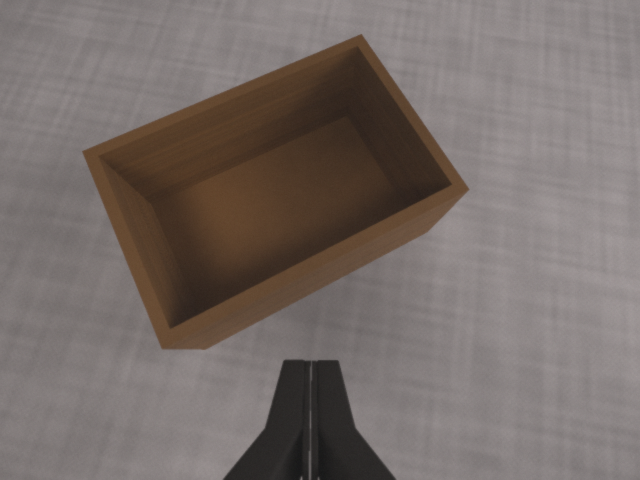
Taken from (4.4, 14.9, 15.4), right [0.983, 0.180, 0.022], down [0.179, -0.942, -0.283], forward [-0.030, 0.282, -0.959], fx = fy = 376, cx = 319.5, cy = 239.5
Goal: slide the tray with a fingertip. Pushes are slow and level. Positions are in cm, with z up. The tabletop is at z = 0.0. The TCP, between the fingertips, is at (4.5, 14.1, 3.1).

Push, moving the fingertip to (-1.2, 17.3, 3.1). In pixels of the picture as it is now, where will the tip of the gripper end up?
(162, 248)

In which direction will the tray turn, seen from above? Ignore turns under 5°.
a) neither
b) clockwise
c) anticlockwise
b
